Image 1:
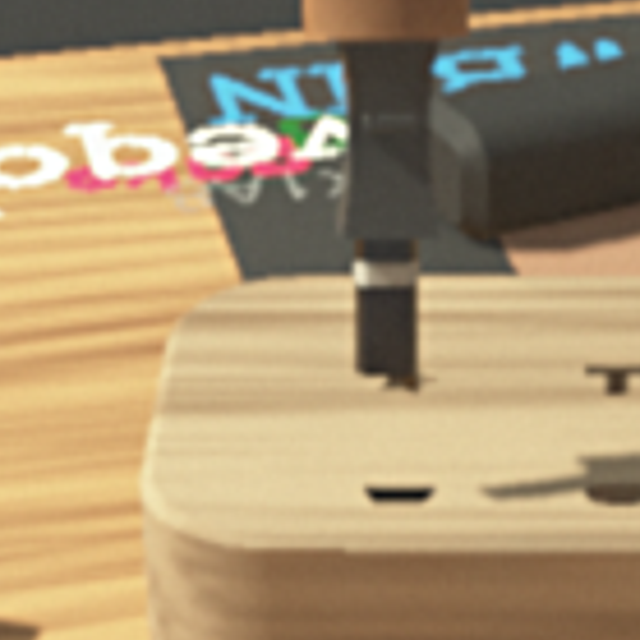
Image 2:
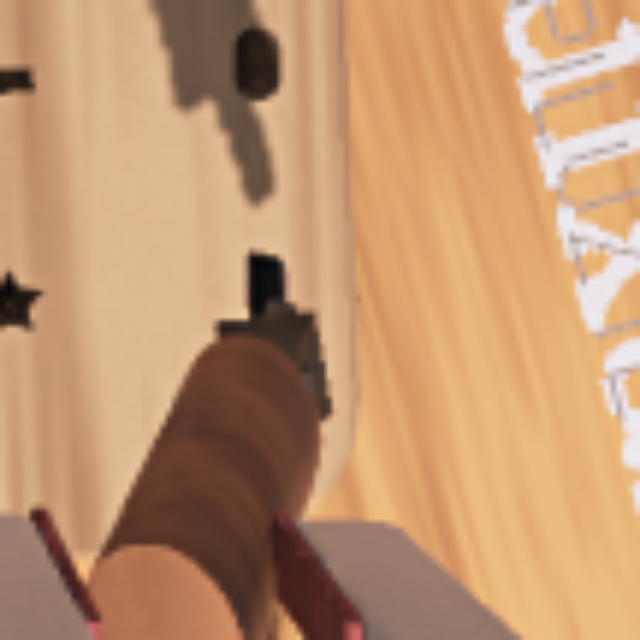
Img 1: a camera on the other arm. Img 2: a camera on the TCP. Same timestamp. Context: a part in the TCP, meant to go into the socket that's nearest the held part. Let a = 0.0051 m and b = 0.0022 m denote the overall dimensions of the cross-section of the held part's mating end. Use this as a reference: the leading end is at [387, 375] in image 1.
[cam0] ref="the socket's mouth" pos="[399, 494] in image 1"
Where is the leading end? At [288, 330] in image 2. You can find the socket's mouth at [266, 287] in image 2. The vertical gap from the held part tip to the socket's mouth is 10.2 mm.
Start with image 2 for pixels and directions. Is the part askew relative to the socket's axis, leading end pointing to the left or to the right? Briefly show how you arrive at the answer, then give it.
Leading end at [288, 330]
50 mm back along its center line: [208, 534]
If it were straight, that would be at [497, 534]
The difference has a component of 276.6 px to the left
At about 16.93 px/mm, that's 276.6 / 16.93 = 16.3 mm
Its tail end leans asin(16.3 / 50) = 19° that way, so its leading end points to the right
So: Right
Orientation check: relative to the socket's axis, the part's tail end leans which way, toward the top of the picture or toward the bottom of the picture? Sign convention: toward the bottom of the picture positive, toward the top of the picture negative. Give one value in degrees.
1
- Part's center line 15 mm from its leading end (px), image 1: [387, 183]
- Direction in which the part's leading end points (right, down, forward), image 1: [0.00, 0.99, 0.13]
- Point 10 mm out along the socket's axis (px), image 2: [298, 318]
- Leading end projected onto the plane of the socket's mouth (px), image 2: [255, 298]
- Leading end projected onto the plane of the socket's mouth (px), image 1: [389, 489]
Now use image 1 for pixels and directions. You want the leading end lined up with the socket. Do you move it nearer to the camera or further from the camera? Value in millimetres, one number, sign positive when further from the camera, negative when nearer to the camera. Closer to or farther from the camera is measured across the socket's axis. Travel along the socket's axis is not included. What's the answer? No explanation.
-0.9
